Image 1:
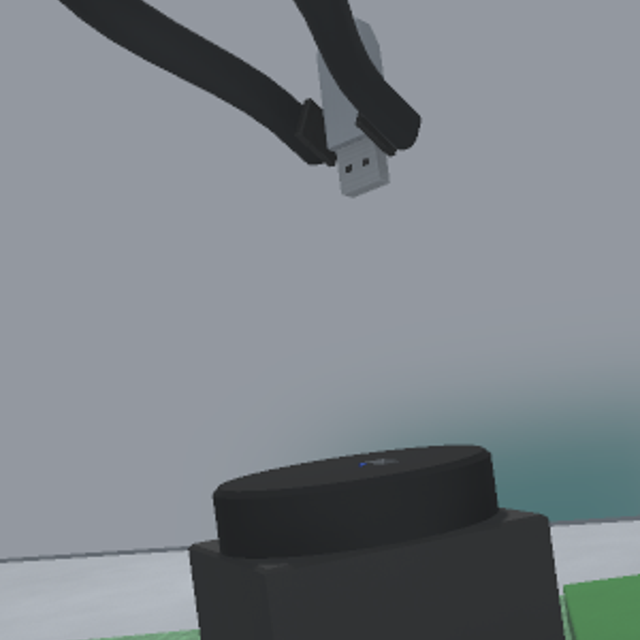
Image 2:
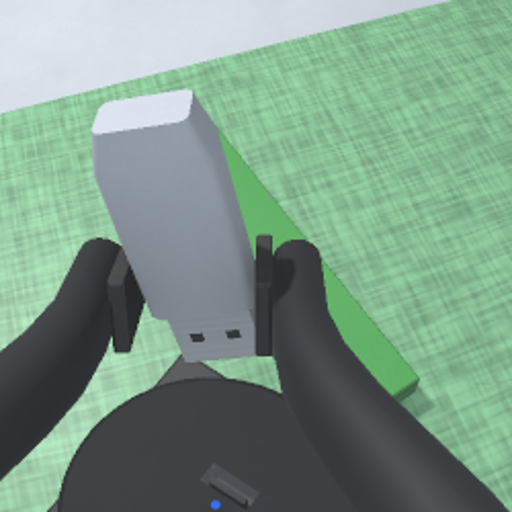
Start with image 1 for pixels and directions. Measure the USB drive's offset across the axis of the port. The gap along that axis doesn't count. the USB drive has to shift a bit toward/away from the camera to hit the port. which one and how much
toward, 1.4 mm
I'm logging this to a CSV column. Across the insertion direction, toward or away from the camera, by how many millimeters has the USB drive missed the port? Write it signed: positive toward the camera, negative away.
-1.4
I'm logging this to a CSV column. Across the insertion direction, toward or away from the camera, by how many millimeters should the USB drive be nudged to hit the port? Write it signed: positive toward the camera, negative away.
1.4
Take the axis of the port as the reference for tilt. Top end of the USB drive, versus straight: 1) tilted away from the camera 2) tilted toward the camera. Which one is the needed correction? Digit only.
2
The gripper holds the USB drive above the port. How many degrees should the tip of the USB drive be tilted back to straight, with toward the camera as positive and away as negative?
-18°
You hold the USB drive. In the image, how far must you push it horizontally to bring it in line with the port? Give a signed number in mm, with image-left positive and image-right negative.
+4.9 mm
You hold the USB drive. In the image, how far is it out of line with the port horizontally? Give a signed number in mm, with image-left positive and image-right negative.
-4.9 mm
